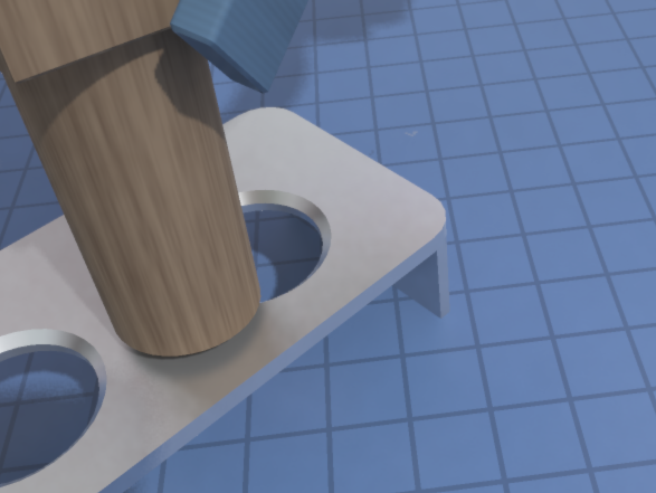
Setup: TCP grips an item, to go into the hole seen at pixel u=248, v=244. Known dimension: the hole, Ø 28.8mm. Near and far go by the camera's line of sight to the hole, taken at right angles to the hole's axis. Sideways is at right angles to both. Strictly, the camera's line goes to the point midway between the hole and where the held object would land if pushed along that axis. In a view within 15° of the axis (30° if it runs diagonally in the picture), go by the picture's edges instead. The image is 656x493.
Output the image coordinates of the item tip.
[187, 302]
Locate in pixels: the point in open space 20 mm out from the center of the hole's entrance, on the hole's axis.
[221, 162]
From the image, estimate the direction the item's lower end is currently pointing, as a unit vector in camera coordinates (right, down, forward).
[0.01, 0.70, 0.72]
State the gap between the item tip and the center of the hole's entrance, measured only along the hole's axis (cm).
0.2
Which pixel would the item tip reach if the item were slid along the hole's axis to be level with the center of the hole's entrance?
[190, 310]
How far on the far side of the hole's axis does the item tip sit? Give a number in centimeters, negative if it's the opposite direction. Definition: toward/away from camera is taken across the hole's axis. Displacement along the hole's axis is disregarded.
-1.2
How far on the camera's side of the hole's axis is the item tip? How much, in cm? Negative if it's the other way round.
1.2
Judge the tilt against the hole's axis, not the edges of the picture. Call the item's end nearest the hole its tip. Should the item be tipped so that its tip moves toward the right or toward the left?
Its tip should move toward the right.
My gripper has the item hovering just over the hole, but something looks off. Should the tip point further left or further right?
Further right.
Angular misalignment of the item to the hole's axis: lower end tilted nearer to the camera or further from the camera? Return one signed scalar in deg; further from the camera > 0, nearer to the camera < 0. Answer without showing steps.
-3.7
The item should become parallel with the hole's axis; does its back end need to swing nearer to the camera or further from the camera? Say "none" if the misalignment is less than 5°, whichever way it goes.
none
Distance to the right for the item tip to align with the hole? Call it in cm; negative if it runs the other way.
1.4
